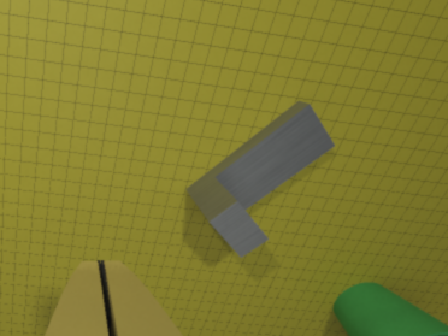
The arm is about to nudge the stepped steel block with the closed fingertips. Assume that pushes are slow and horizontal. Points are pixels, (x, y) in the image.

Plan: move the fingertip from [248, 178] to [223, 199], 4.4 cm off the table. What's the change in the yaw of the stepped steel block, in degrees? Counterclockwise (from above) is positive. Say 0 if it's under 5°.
17
